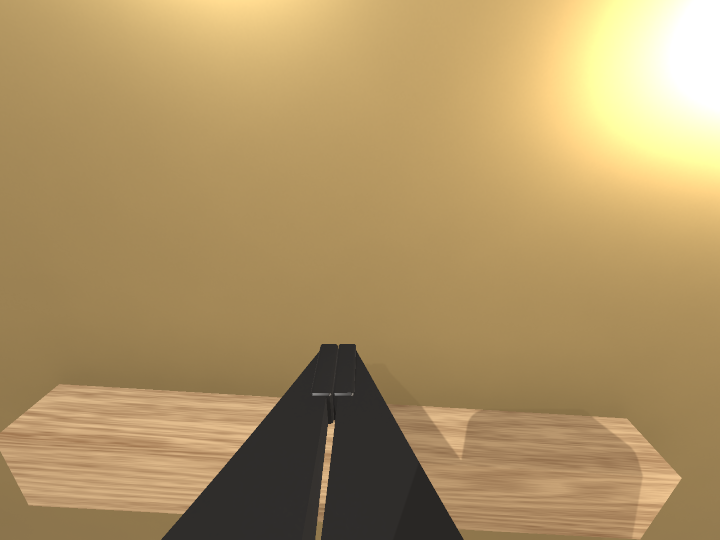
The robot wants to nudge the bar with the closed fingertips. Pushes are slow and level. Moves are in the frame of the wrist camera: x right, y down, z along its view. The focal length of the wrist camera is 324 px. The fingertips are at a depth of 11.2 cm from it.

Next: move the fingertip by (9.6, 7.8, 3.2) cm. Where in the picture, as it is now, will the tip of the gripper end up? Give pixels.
(558, 513)

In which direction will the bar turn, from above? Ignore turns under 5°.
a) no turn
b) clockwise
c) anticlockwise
b
